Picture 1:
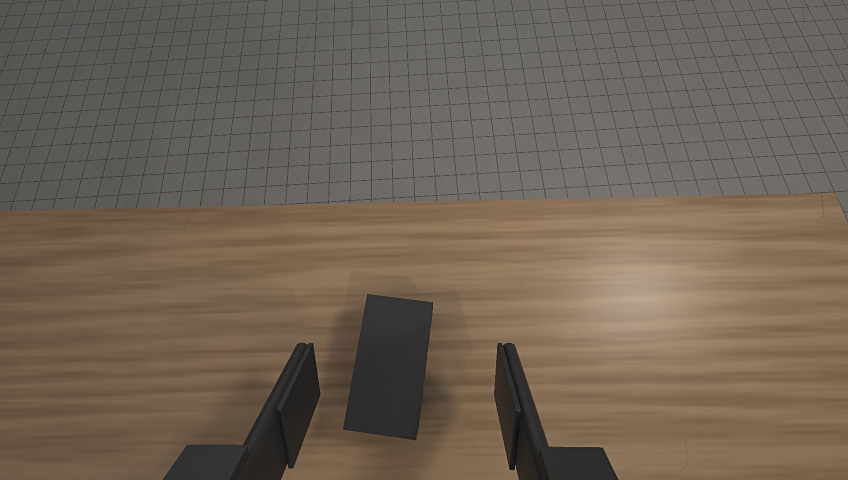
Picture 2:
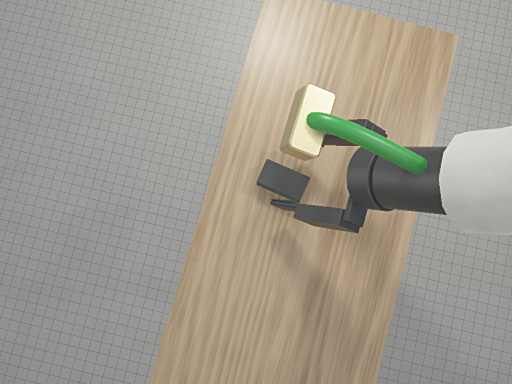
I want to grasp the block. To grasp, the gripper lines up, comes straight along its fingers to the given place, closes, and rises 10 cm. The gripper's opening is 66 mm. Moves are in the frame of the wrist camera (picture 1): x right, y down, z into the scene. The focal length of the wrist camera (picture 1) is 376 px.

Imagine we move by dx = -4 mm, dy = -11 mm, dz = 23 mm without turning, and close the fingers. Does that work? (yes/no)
yes

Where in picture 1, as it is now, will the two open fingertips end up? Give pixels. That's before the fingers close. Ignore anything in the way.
[322, 324] and [475, 324]

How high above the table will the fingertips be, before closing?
15 mm

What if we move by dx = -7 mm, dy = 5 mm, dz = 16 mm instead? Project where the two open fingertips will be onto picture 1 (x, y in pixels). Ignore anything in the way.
[311, 367] and [471, 367]

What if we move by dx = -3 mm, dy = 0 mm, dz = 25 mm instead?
[325, 349] and [477, 349]

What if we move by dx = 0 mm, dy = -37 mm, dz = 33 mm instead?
[337, 264] and [481, 264]
